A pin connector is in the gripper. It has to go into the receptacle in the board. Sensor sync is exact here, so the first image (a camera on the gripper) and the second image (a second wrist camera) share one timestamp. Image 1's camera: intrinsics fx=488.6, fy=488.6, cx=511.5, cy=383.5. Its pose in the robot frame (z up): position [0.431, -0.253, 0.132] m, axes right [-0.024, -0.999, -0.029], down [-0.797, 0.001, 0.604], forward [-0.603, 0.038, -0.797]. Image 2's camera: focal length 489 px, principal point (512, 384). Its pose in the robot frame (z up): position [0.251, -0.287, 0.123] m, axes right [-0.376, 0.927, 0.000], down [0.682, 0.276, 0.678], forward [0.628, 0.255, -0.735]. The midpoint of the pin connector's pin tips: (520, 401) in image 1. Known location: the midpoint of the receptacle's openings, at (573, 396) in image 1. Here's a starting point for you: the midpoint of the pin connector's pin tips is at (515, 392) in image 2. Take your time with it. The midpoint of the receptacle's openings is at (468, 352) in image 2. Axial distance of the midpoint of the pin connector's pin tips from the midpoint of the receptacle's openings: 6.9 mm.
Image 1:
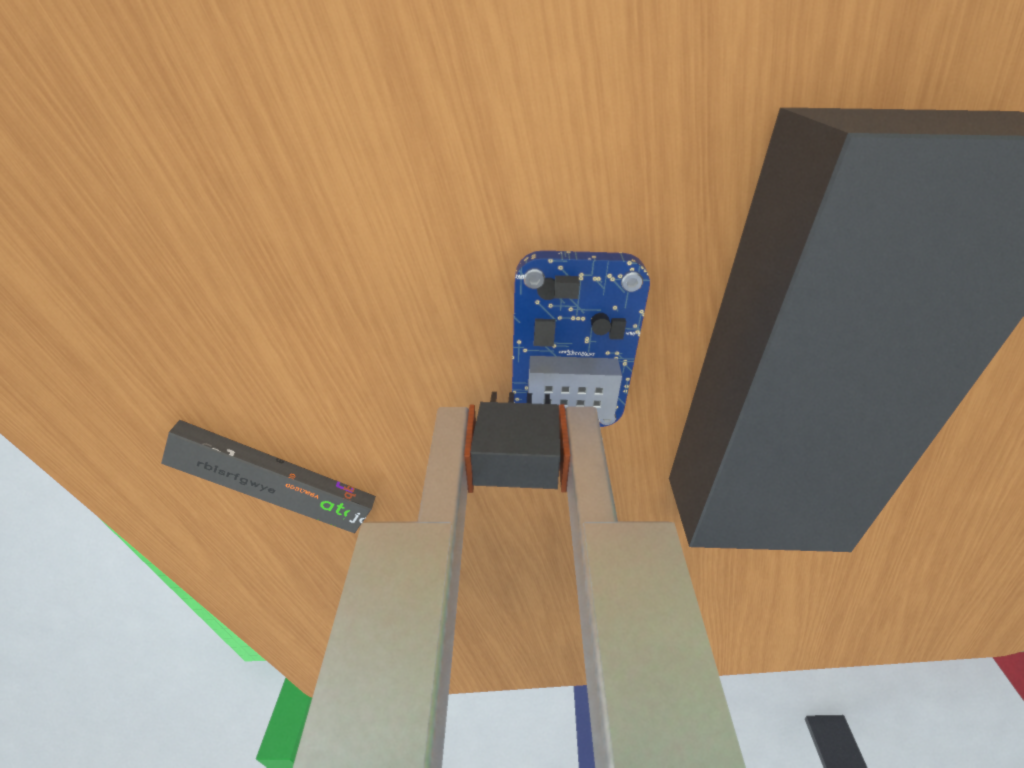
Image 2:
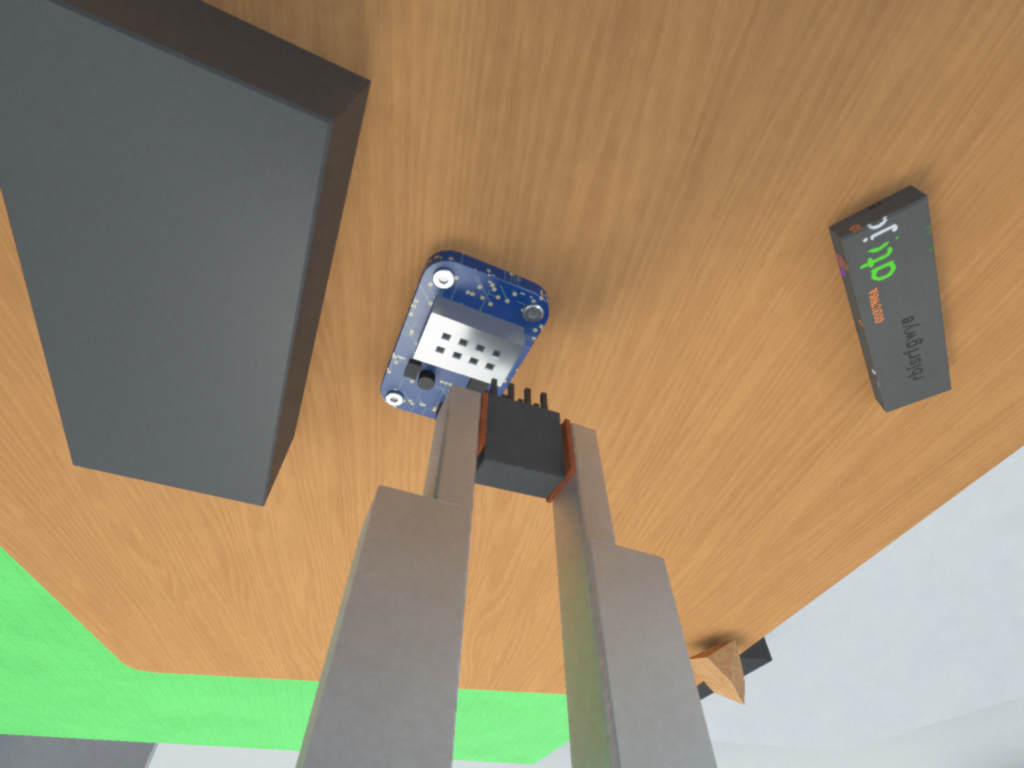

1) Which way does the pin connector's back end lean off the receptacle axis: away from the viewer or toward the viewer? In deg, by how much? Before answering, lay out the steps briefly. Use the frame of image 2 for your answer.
If it were straight, the pin connector would be seen about 44° from end-on
It's seen about 48° from end-on
Its back end leans 48 - 44 = 4° away from the viewer, so its tip points toward the viewer
Answer: Away, 4 degrees
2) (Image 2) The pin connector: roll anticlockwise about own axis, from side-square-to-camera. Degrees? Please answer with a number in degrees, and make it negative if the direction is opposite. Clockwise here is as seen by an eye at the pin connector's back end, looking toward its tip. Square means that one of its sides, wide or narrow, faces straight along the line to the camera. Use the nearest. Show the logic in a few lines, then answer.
Across its tip, its midline runs from (488, 385) to (541, 400)
Square to the camera, that would run from (486, 393) to (544, 392)
So it's rolled about 24° clockwise
Answer: -24
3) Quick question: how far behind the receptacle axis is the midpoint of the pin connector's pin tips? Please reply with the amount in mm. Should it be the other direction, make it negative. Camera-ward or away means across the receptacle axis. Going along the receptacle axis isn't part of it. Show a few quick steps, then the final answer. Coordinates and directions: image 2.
Image 2: tip at (515, 392), receptacle at (468, 352)
Image 1: tip at (520, 401), receptacle at (573, 396)
Let g be the gap along the axis, d the offset away from image 2's camera, and s the offset to the right in image 2
s ≈ 13.9 mm
In image 2 it looks 10.1 mm out along the axis: 0.63 g + 0.77 d - 0.06 s = 10.1
In image 1 it looks -0.2 mm out along the axis: 0.63 g - 0.76 d + 0.14 s = -0.2
Solving: g = 6.9 mm, d = 8.5 mm
Answer: 8.5
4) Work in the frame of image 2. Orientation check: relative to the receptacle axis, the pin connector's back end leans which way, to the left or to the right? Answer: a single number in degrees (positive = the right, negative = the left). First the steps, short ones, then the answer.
Tip at (515, 392)
20 mm back along its center line: (516, 450)
If it were straight, that would be at (515, 446)
The difference has a component of 0.9 px to the right
At about 3.87 px/mm, that's 0.9 / 3.87 = 0.2 mm
Its back end leans asin(0.2 / 20) = 1° that way, so its tip points to the left
Answer: 1
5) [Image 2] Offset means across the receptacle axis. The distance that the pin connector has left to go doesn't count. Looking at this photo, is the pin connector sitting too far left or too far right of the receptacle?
It's sitting too far right.
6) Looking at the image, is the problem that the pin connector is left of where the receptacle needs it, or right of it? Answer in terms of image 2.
It's right of it.
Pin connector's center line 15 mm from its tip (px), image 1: (517, 434)
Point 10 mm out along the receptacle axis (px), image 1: (575, 418)
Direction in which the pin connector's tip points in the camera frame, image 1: [0.06, -0.55, 0.83]
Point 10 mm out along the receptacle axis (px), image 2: (466, 375)
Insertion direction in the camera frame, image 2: [0.00, -0.68, 0.74]
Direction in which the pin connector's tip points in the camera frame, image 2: [-0.01, -0.73, 0.68]
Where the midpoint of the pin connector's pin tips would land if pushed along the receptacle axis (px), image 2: (515, 376)
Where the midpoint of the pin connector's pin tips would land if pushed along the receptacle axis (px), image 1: (521, 387)
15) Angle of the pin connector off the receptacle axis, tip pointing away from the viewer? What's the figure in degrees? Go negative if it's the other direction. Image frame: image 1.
4
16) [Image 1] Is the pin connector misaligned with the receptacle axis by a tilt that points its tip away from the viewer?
Yes
